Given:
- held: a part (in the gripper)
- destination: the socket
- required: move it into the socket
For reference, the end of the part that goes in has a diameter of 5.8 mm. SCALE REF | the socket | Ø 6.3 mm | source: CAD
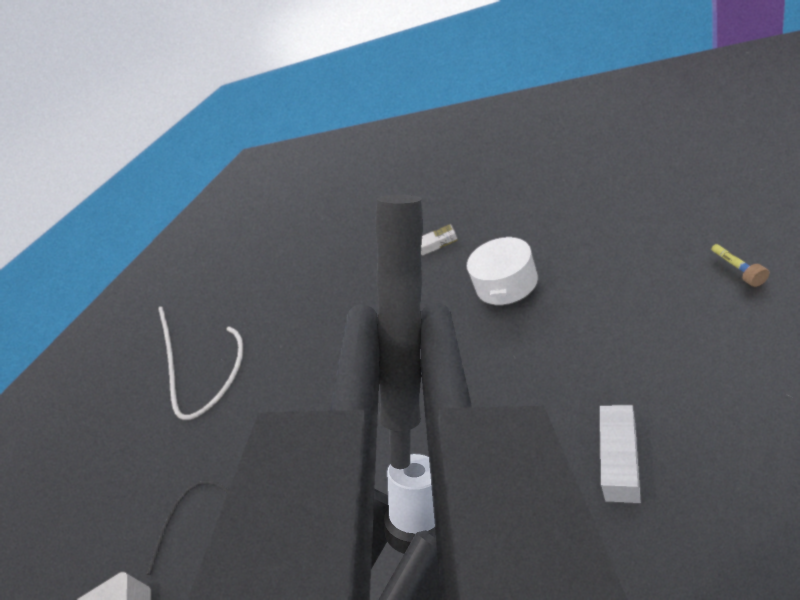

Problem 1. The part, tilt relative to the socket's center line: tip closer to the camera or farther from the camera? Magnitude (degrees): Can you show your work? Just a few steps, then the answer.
Tip at (400, 462)
50 mm back along its center line: (399, 298)
If it were straight, that would be at (396, 297)
The difference has a component of 1.0 px closer to the camera
At about 1.43 px/mm, that's 1.0 / 1.43 = 0.7 mm
Its rear end leans asin(0.7 / 50) = 1° that way, so its tip points farther from the camera
Answer: 1° farther

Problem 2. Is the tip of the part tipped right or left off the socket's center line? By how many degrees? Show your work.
Tip at (400, 462)
50 mm back along its center line: (399, 298)
If it were straight, that would be at (396, 297)
The difference has a component of 3.4 px right
At about 4.03 px/mm, that's 3.4 / 4.03 = 0.8 mm
Its rear end leans asin(0.8 / 50) = 1° that way, so its tip points left
Answer: 1° left

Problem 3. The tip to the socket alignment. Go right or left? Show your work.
Tip at (400, 462), socket at (414, 470)
Gap along the axis ≈ 2.9 mm
Pushed straight in, it lands at (400, 471)
Its miss has a component of 13.8 px left
Scale that way ≈ 3.52 px/mm
Offset = 13.8 / 3.52 = 3.9 mm
Answer: right

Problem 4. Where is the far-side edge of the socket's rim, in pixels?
(414, 462)

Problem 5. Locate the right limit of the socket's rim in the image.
(425, 469)

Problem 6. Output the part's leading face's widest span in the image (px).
20

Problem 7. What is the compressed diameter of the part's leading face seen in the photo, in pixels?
13

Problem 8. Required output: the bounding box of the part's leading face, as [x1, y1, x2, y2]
[390, 456, 410, 469]

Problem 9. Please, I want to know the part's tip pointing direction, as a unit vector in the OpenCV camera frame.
[0.00, 0.93, 0.37]

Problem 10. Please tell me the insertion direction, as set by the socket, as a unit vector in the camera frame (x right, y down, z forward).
[0.02, 0.93, 0.36]

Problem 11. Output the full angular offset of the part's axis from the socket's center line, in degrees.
1
